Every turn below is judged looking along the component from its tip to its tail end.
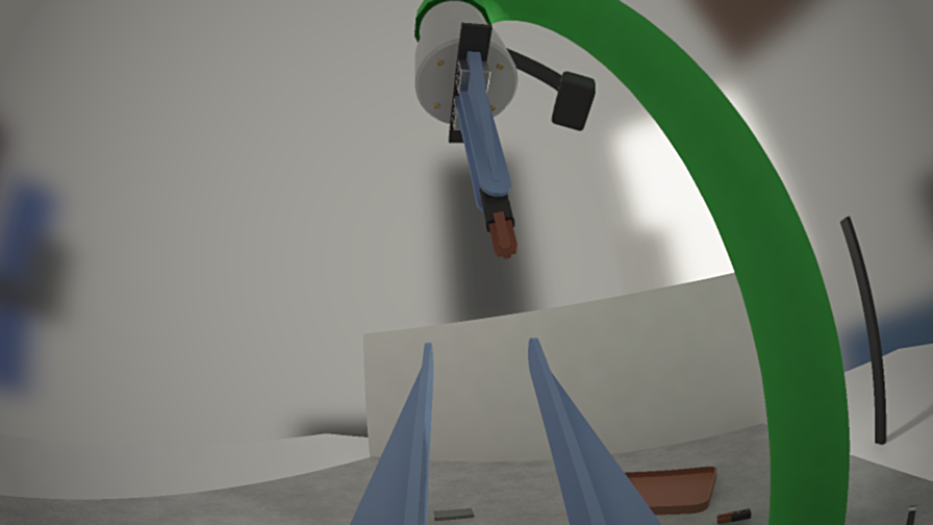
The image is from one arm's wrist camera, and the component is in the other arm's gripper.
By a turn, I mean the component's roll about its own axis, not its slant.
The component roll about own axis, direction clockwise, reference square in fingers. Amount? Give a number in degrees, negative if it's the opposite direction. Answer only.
-16.1
